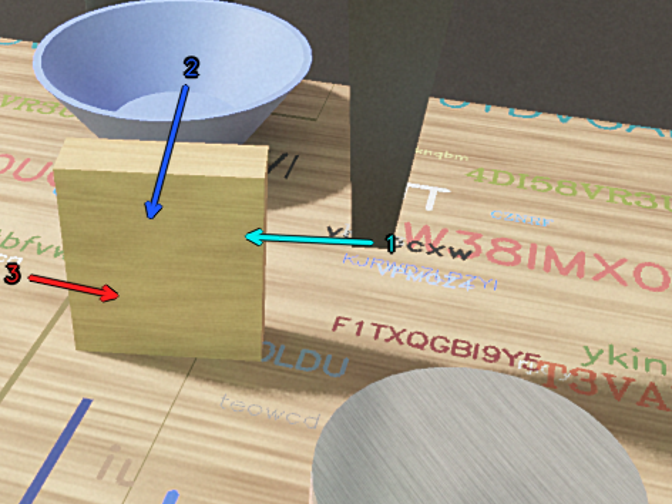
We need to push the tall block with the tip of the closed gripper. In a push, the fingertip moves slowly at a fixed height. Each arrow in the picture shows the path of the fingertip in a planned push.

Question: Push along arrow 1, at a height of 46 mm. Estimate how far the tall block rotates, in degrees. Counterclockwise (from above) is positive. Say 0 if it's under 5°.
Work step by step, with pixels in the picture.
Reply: The push goes from (371, 242) to (248, 236).
In the picture, it goes mostly left.
The center of mass is at (167, 253). Projected to the push's height, it's at (166, 230).
The push's line passes through the center of mass.
Pushing left, through the center of mass, slides it with almost no turn.
Answer: 0
